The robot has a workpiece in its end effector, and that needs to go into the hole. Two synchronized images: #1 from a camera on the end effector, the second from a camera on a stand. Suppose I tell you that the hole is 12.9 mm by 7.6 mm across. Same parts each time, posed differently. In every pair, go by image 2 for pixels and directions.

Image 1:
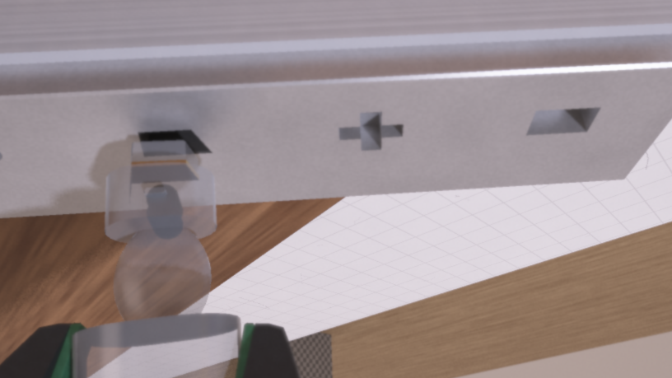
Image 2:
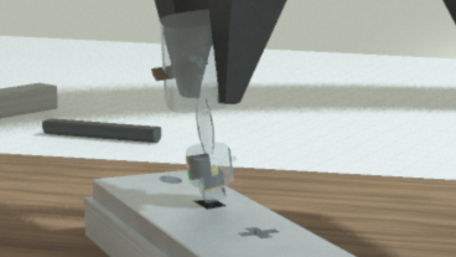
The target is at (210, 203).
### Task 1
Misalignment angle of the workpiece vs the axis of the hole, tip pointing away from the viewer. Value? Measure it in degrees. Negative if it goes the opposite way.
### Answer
8

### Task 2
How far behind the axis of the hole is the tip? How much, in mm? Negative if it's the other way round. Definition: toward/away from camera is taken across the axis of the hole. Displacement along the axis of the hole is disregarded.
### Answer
2

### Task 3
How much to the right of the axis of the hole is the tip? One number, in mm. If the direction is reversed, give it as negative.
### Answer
1
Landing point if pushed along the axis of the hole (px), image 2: (212, 202)
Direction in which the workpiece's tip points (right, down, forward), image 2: [0.13, 0.95, 0.28]

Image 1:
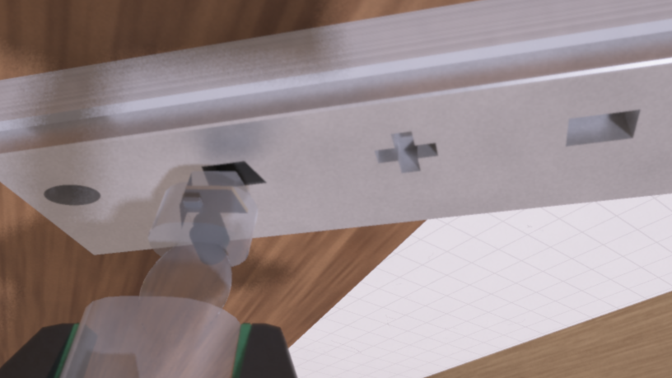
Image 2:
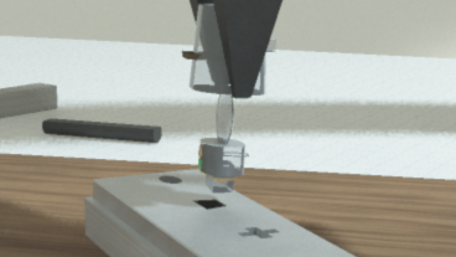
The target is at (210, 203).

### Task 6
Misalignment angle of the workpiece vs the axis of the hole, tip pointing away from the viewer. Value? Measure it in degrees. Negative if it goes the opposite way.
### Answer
-2

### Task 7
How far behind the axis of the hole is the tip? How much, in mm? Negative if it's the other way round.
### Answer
2

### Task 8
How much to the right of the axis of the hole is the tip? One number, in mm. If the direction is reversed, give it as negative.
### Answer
3
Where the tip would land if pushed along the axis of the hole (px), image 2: (219, 202)
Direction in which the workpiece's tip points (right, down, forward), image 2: [-0.06, 0.99, 0.13]

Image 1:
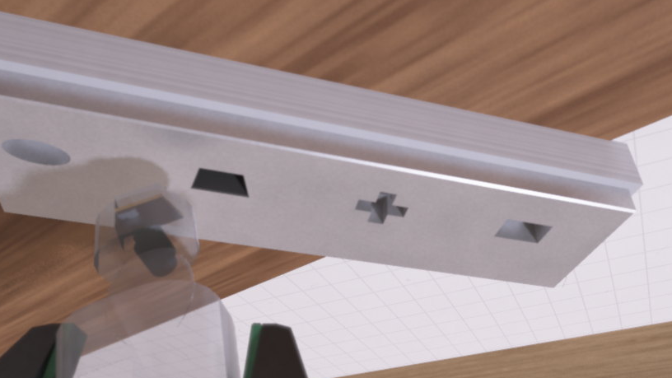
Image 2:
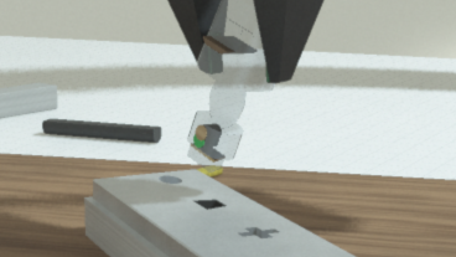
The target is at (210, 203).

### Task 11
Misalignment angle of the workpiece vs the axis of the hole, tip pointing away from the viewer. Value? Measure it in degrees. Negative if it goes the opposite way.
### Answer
11

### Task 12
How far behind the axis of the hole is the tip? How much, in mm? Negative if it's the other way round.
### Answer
14

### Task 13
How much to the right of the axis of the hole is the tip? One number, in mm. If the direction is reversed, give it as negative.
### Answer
-2
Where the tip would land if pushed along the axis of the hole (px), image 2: (205, 193)
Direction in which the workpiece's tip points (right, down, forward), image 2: [-0.27, 0.89, 0.36]

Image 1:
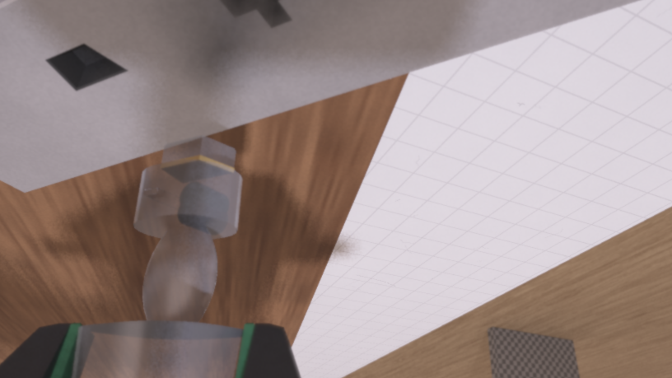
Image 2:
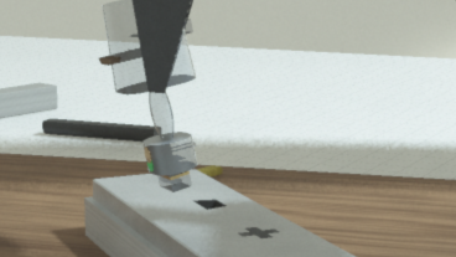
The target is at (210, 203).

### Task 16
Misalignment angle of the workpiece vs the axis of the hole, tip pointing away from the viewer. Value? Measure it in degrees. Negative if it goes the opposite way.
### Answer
0

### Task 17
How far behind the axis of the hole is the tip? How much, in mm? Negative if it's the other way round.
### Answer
-20

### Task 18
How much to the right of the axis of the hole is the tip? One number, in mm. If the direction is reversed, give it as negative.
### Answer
-11
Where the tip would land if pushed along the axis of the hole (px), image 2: (177, 219)
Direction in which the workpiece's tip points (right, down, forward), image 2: [0.21, 0.97, 0.14]

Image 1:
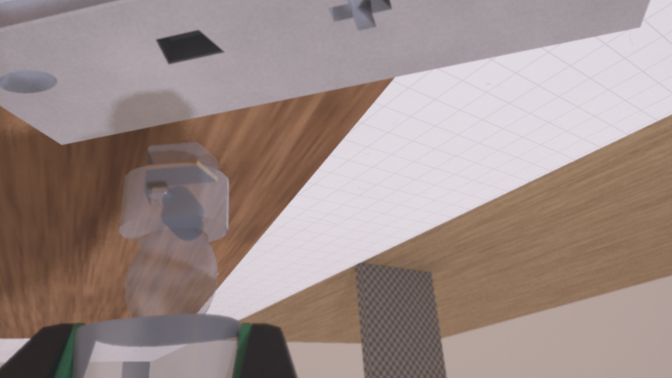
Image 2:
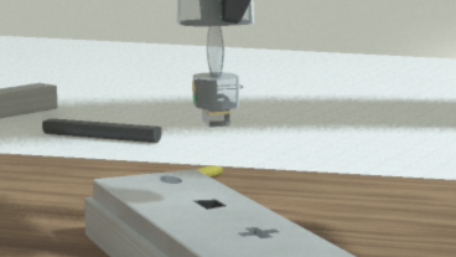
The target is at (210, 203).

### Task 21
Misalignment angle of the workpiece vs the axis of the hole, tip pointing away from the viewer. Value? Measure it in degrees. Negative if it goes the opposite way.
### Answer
0

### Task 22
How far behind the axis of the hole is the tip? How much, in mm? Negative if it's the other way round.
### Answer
0

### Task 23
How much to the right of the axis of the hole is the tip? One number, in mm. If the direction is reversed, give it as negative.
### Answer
2
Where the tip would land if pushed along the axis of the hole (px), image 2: (217, 203)
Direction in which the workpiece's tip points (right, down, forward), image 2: [0.03, 0.99, 0.16]
